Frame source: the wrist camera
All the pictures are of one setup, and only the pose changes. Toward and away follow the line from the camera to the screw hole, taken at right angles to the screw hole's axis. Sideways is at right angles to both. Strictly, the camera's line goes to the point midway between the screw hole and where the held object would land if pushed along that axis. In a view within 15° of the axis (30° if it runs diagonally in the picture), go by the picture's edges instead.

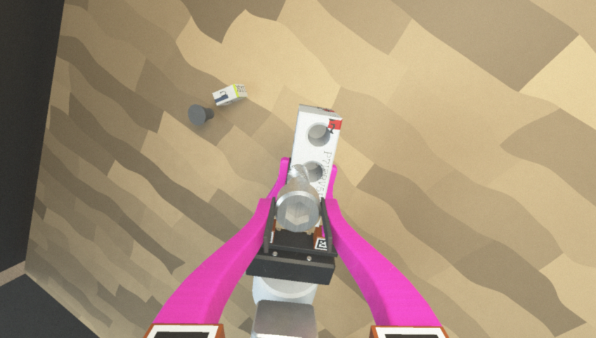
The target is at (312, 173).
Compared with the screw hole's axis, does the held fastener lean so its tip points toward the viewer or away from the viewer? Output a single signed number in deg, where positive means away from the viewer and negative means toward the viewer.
0
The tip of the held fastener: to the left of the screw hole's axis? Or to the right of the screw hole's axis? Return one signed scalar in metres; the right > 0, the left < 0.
-0.0103
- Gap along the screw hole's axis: 0.0017 m

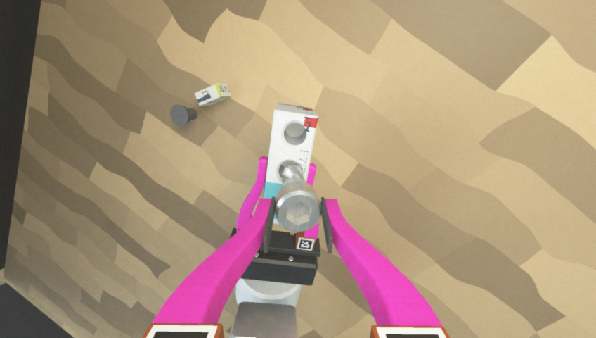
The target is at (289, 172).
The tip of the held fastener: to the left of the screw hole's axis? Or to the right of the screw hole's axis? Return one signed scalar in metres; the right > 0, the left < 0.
+0.0022
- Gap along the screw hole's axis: 0.0006 m

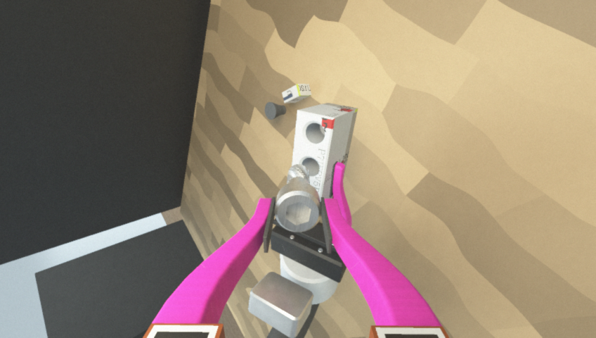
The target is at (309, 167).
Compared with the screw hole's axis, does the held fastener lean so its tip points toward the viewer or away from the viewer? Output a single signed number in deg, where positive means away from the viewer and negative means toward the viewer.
+23
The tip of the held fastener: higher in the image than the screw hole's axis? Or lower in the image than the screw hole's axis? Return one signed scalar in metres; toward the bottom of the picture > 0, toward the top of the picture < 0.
-0.0015
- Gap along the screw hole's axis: 0.0187 m

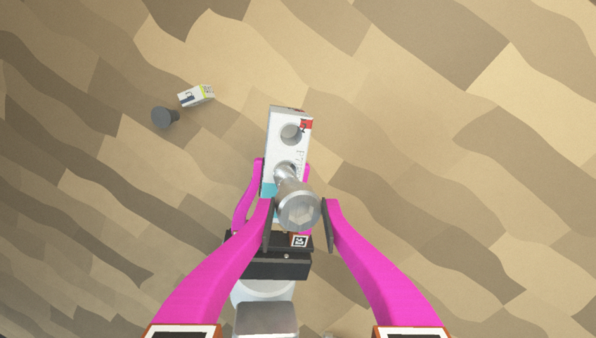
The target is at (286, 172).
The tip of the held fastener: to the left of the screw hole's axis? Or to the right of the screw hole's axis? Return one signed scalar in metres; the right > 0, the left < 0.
-0.0024
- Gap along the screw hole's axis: 0.0068 m

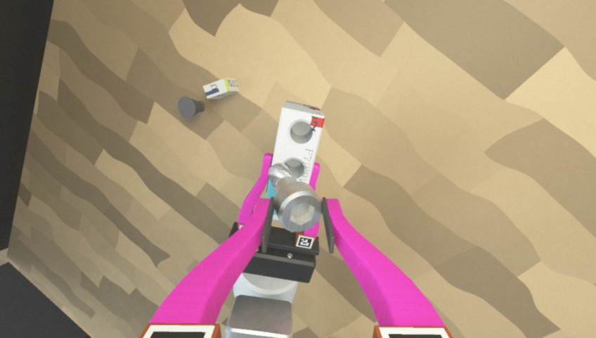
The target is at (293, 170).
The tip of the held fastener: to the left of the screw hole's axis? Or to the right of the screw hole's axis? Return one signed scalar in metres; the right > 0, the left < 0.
-0.0109
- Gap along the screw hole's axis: 0.0047 m

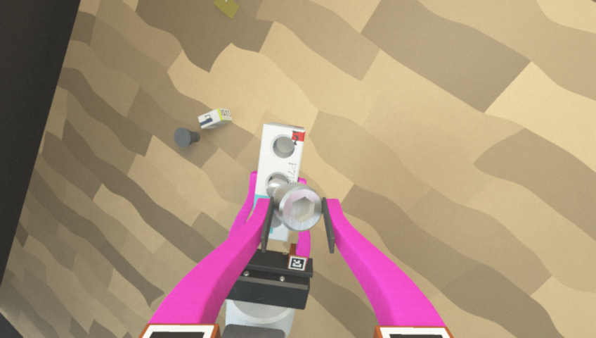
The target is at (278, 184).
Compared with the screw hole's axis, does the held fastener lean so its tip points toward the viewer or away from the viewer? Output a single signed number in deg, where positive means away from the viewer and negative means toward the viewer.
+11
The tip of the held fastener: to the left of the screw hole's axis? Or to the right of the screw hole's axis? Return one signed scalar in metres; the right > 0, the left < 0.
-0.0007
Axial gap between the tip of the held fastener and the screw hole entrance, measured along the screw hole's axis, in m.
Hard to tell at this size: about 0.0000 to 0.0110 m. A closer look would help.

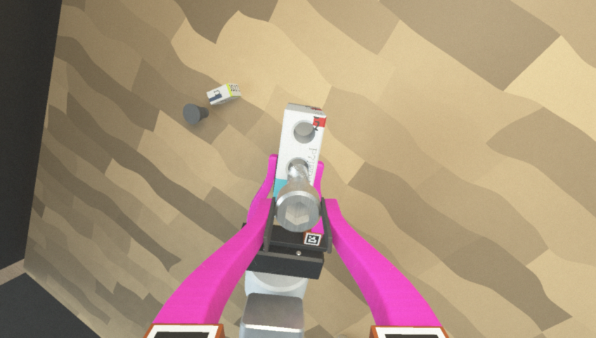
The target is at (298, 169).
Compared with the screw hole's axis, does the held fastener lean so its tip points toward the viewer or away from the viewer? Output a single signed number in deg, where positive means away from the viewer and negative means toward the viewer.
0
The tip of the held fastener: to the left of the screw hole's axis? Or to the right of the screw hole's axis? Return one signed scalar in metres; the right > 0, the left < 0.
0.0000
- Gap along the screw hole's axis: 0.0087 m

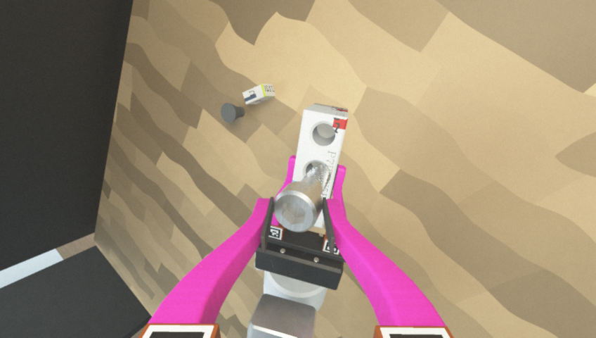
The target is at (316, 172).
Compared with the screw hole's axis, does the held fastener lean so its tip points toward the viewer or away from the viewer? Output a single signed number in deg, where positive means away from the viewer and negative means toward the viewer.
-3
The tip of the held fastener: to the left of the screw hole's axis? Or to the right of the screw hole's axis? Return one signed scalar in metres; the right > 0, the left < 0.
+0.0035
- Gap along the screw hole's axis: 0.0017 m
